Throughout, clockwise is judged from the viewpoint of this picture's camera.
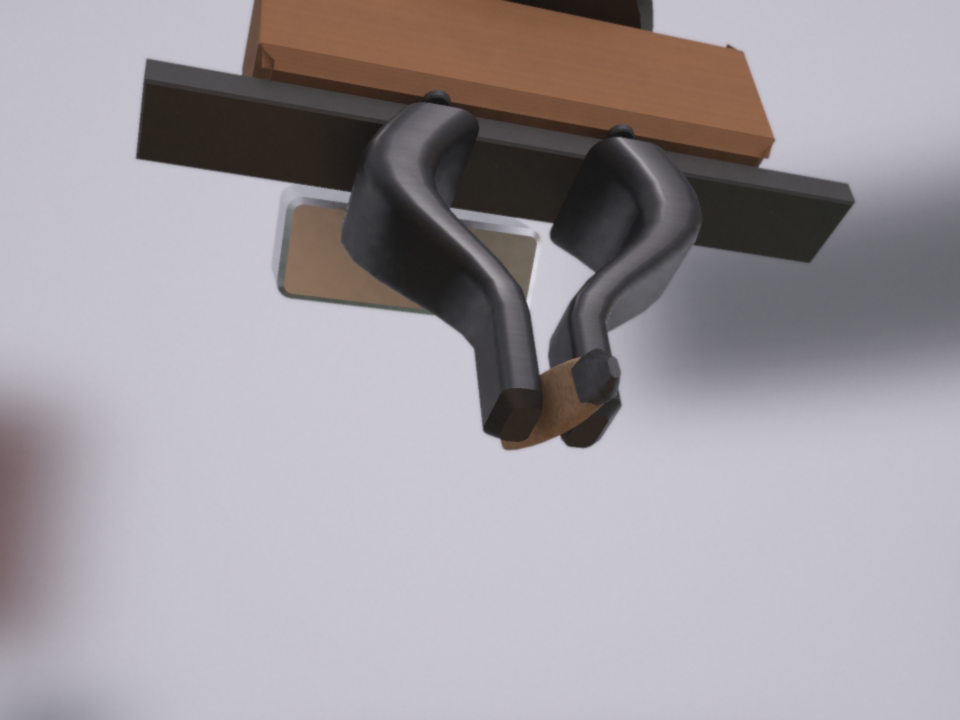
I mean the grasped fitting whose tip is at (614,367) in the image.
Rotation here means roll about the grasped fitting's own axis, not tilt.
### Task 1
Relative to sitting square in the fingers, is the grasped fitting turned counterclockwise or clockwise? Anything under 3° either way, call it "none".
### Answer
counterclockwise
